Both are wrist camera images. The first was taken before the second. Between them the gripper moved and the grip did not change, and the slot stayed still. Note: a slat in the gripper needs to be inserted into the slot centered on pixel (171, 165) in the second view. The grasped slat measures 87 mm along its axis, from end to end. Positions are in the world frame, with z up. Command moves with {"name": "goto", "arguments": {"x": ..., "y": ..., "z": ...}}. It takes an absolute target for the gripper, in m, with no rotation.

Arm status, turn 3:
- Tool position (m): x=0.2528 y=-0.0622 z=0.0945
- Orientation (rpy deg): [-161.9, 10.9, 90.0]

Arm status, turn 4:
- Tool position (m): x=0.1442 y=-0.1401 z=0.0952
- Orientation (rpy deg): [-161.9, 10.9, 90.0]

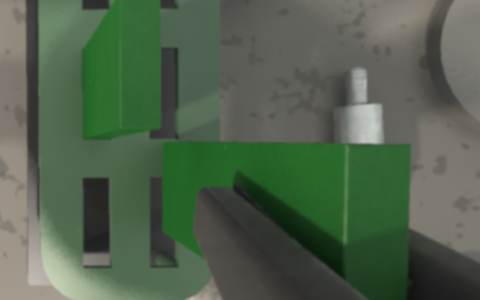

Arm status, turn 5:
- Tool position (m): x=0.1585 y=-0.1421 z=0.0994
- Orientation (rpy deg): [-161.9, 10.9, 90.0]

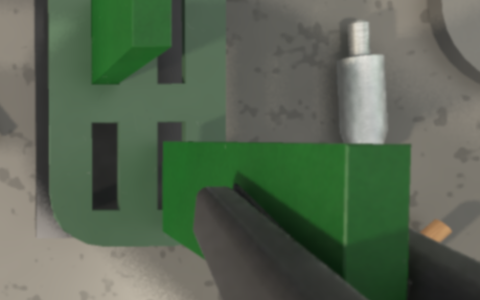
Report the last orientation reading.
[-161.9, 10.9, 90.0]
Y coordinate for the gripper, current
-0.1421
